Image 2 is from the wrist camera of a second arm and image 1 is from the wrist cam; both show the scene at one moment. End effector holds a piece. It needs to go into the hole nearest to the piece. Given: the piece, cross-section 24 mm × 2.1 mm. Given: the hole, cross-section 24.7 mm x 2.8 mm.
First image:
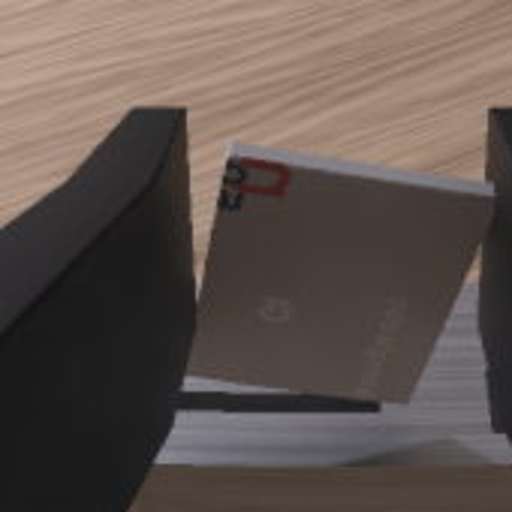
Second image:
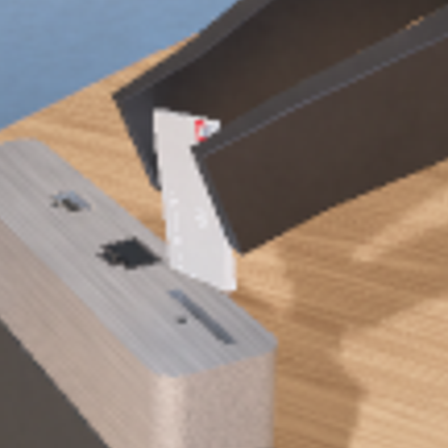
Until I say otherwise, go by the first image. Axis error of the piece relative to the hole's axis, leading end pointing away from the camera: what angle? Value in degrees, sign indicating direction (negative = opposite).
2
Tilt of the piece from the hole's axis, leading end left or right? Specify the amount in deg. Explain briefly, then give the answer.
Leading end at [297, 384]
30 mm back along its center line: [361, 186]
If it were straight, that would be at [288, 177]
The difference has a component of 72.8 px right
At about 11.52 px/mm, that's 72.8 / 11.52 = 6.3 mm
Its rear end leans asin(6.3 / 30) = 12° that way, so its leading end points left
Final answer: Left, 12 degrees
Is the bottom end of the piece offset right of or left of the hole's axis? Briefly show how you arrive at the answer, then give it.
Leading end at [297, 384], hole at [270, 402]
Gap along the axis ≈ 6.1 mm
Pushed straight in, it lands at [298, 417]
Its miss has a component of 27.2 px right
Scale that way ≈ 9.01 px/mm
Offset = 27.2 / 9.01 = 3.0 mm
Final answer: Right
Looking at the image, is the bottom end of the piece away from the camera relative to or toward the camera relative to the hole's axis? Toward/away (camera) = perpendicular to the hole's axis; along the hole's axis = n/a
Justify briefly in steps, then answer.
The first image: leading end at [297, 384], hole at [270, 402]
The second image: leading end at [202, 278], hole at [201, 315]
Let g be the gap along the axis, d the offset away from the first image's camera, and s the offset to the right in the first image
s ≈ 3.0 mm
In the first image it looks 1.7 mm out along the axis: 0.59 g + 0.81 d - 0.02 s = 1.7
In the second image it looks 7.1 mm out along the axis: 0.88 g - 0.25 d + 0.4 s = 7.1
Solving: g = 6.1 mm, d = -2.2 mm
Final answer: Toward
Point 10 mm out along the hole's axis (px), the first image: [266, 347]
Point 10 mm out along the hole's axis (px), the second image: [200, 269]
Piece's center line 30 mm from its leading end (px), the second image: [185, 126]
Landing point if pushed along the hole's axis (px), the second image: [202, 306]
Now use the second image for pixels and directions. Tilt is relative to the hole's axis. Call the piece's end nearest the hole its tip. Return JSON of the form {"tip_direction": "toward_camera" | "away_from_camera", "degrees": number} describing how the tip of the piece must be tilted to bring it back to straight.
{"tip_direction": "away_from_camera", "degrees": 11}
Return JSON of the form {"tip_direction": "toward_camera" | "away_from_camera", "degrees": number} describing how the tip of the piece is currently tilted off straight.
{"tip_direction": "toward_camera", "degrees": 11}
